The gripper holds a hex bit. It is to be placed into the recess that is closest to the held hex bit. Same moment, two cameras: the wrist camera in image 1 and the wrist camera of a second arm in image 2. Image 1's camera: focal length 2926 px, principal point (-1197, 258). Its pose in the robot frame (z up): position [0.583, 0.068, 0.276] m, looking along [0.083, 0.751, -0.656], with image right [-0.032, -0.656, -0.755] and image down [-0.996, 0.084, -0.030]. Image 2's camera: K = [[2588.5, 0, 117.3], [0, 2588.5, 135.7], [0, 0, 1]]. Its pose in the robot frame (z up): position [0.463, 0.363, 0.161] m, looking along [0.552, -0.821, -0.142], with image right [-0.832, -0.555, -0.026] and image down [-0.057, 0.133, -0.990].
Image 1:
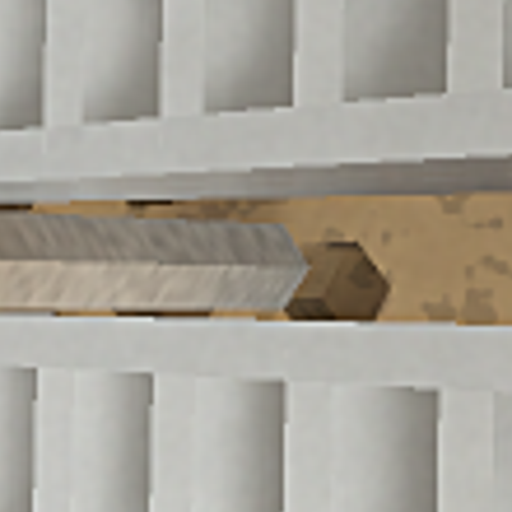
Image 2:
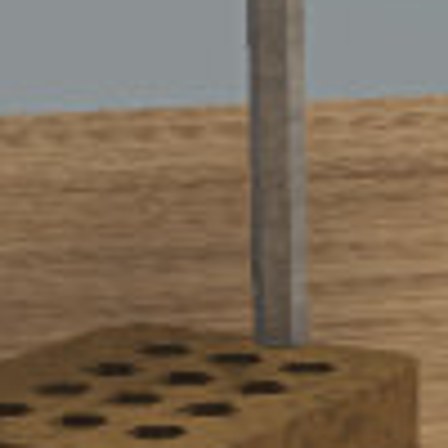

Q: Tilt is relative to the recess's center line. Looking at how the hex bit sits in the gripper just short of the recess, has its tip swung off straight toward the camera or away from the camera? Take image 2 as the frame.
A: Its tip has swung 1.8° away from the camera.
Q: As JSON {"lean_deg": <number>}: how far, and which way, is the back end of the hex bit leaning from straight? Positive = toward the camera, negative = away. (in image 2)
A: {"lean_deg": 1.8}
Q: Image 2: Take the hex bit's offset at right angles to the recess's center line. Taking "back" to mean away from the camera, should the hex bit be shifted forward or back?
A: back
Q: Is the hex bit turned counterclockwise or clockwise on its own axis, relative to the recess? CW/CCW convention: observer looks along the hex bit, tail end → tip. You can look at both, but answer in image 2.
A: Clockwise
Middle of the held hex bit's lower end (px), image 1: (260, 267)
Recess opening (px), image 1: (331, 291)
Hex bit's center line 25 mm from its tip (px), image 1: (43, 262)
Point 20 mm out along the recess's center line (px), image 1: (176, 283)
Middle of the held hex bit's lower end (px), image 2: (280, 343)
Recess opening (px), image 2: (307, 368)
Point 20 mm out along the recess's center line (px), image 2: (304, 175)
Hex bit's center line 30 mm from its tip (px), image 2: (275, 52)
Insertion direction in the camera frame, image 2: [0.03, 0.99, 0.14]
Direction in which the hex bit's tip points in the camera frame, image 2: [0.03, 0.98, 0.17]
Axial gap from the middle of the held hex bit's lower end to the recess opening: 2.9 mm
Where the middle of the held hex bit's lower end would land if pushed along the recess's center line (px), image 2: (281, 372)
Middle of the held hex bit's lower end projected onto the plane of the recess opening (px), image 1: (282, 268)
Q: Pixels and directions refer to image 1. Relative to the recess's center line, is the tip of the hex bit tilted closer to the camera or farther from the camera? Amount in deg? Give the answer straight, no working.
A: Closer, 1.4 deg
